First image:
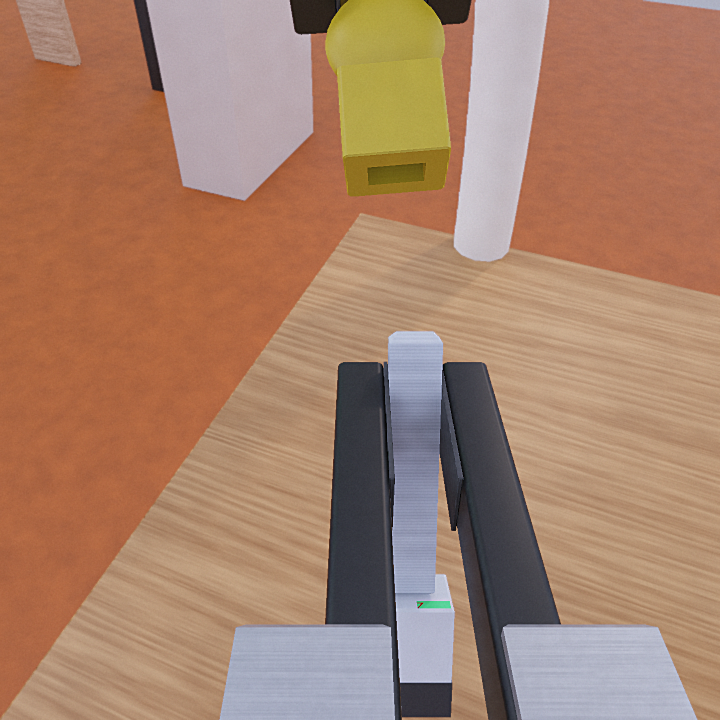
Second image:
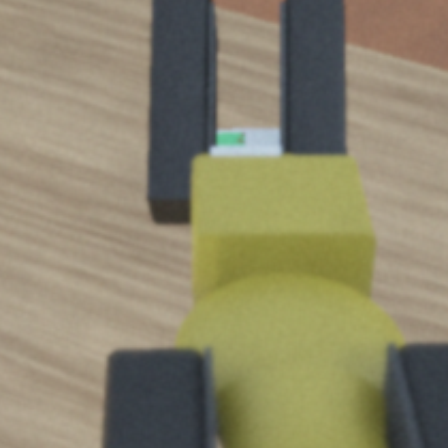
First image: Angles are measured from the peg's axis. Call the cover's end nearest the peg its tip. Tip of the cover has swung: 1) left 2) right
2
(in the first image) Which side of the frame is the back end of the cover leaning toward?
Left
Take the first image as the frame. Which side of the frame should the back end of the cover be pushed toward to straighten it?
Right
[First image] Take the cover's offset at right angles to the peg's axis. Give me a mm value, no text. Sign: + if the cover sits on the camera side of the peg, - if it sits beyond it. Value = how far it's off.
-4.9
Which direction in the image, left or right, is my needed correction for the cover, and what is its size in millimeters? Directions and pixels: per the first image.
Right, 4.2 mm
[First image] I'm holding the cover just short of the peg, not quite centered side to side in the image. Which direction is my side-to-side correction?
Rightward.
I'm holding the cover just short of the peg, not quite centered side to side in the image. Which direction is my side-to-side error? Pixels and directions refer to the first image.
Leftward.
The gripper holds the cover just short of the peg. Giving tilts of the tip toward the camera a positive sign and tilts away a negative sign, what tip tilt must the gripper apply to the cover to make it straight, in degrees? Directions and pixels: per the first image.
-27°
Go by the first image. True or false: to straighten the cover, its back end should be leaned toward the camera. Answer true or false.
true
